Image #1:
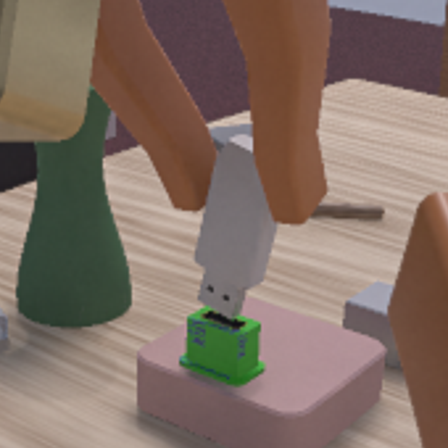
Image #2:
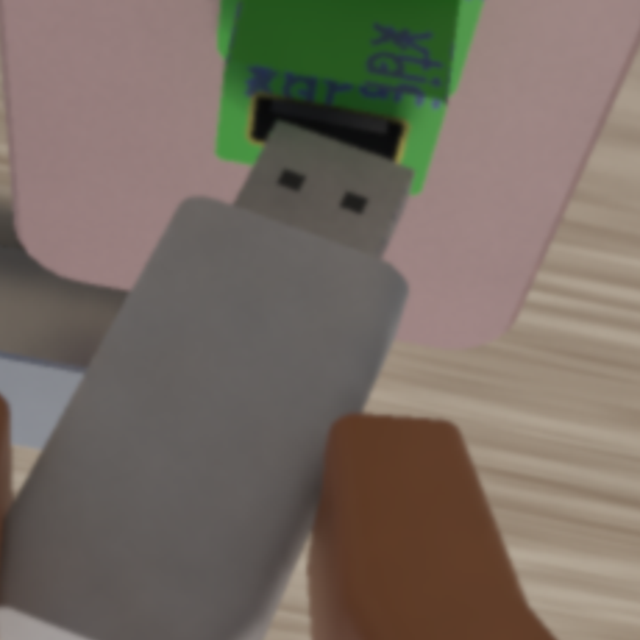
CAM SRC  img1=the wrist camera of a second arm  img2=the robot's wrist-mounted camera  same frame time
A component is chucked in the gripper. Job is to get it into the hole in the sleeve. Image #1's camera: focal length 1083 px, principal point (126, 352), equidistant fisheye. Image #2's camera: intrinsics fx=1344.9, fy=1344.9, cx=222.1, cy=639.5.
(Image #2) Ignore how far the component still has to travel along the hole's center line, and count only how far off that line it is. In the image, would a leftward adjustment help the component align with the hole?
Yes
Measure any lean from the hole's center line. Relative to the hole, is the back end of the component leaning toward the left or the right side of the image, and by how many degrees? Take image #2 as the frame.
Toward the left side, 13 degrees
